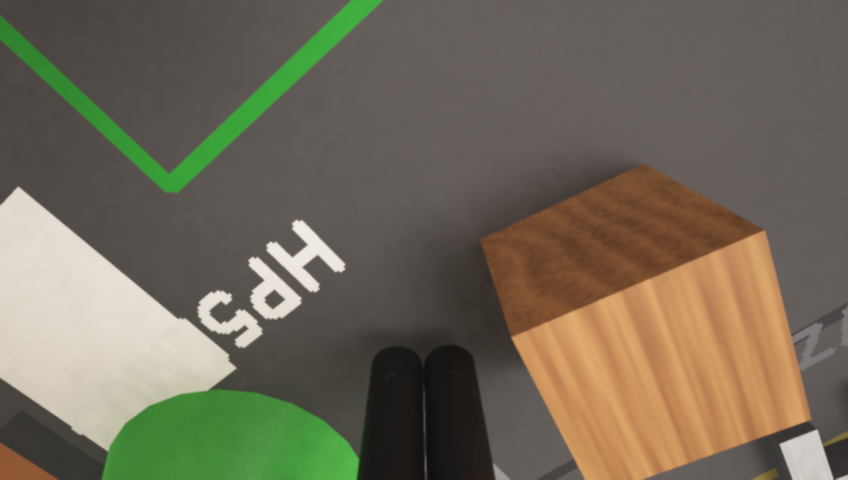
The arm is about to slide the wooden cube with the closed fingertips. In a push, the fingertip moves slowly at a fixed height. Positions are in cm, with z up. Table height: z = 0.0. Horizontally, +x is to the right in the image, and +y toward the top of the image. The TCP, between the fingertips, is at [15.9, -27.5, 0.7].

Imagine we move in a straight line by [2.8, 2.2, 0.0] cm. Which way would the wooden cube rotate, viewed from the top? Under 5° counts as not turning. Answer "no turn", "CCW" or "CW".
CW

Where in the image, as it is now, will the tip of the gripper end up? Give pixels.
[568, 284]

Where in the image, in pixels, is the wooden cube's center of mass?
[621, 316]
